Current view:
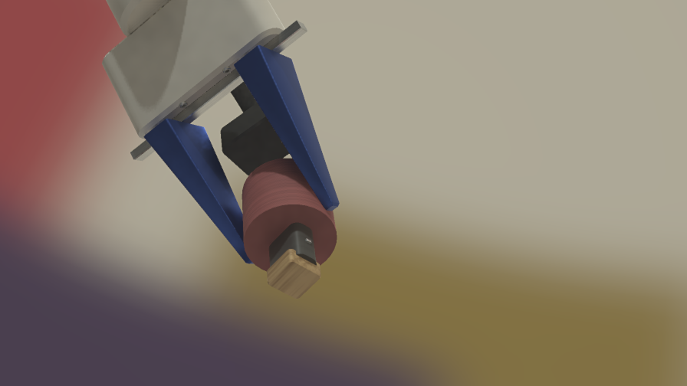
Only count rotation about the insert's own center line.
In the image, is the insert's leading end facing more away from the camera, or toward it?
Toward
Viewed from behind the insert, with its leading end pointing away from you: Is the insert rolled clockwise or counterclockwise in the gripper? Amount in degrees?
11° clockwise
